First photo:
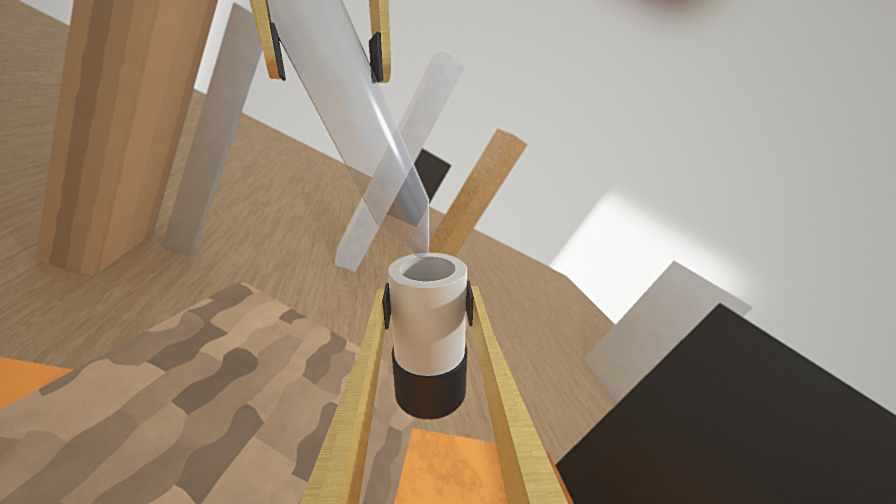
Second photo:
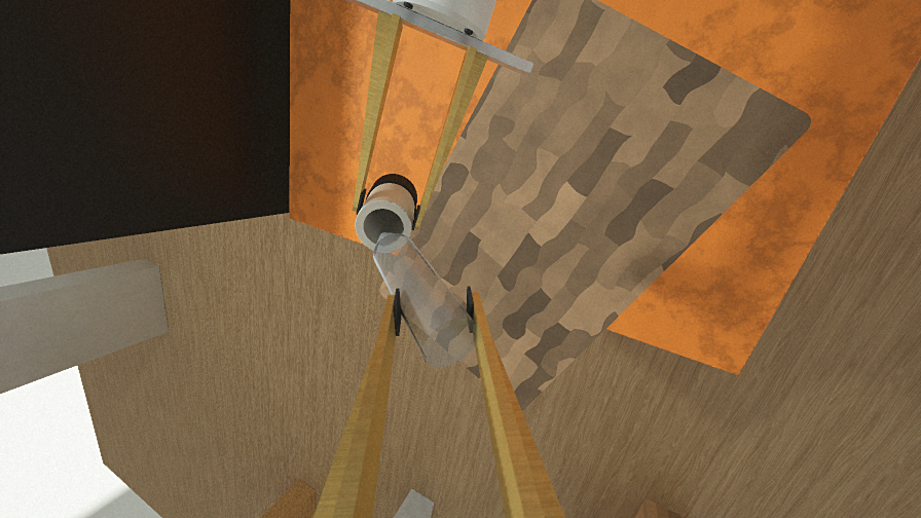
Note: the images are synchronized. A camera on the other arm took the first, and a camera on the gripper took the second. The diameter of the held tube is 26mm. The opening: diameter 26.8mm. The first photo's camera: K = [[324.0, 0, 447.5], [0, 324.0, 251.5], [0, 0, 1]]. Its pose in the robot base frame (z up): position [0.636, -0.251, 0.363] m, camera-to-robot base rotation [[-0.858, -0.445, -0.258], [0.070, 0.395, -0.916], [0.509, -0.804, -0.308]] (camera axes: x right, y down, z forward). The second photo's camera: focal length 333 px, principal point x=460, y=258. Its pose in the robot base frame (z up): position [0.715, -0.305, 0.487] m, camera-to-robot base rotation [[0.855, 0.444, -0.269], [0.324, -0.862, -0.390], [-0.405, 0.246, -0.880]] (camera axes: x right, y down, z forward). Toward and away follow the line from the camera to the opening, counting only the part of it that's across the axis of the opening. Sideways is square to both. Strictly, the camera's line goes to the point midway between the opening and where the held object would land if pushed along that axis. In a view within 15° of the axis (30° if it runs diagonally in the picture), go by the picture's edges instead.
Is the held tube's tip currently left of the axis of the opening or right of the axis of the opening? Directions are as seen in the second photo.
right

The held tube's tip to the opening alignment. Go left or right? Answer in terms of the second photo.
left

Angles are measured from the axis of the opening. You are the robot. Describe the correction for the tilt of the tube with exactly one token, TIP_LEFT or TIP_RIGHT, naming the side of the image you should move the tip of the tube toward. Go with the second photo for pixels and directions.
TIP_RIGHT

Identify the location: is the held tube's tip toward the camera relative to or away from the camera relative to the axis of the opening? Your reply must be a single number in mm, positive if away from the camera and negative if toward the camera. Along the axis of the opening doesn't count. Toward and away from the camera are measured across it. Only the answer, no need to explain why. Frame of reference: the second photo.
3.7

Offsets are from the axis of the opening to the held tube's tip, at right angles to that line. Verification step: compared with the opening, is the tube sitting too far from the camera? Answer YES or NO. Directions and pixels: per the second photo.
YES
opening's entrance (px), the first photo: x=427, y=267
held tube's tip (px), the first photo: x=423, y=253
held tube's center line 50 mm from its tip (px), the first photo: x=375, y=155
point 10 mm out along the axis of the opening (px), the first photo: x=427, y=248
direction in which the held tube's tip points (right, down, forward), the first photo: [0.36, 0.83, 0.43]
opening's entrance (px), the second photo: x=383, y=227
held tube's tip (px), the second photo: x=384, y=236
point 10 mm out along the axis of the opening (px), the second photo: x=381, y=233
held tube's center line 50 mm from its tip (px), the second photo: x=408, y=274
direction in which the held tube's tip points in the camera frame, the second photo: [-0.44, -0.47, 0.77]
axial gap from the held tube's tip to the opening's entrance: 5.7 mm
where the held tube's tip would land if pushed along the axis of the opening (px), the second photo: x=385, y=233
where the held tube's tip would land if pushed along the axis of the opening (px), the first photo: x=423, y=264
